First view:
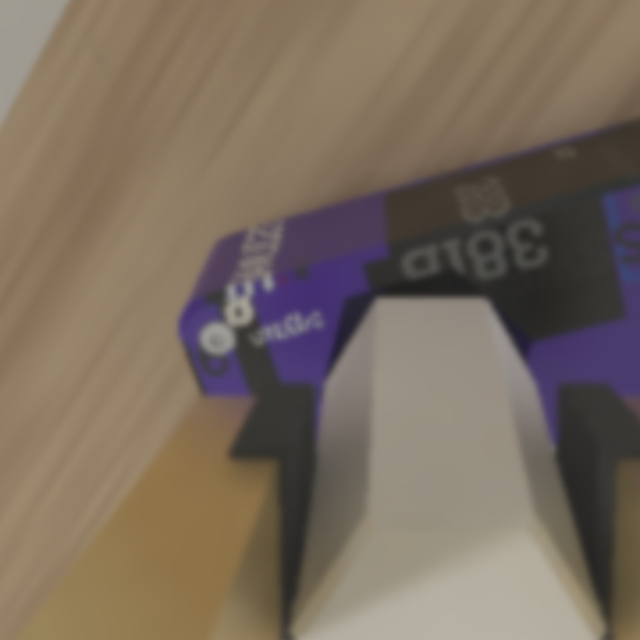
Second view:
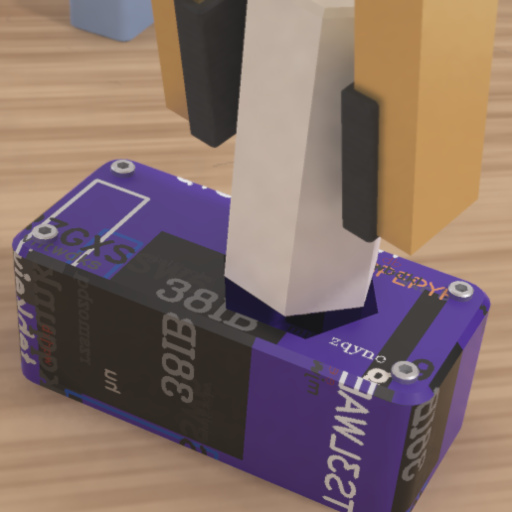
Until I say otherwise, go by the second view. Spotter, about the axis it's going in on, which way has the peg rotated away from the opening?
Clockwise
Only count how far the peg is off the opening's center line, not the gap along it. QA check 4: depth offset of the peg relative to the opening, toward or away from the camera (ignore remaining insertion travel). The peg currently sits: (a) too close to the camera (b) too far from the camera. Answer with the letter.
b
